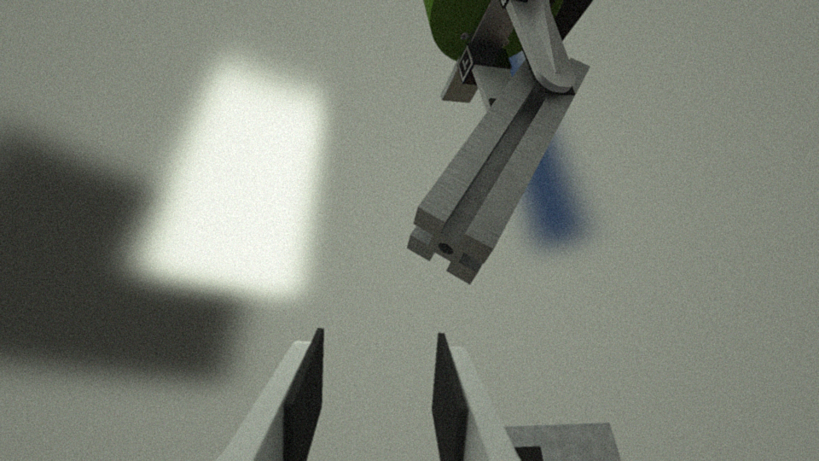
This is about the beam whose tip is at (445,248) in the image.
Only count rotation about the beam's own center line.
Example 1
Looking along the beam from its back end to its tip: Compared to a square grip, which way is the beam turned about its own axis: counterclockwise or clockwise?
Clockwise
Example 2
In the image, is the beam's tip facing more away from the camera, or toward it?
Toward
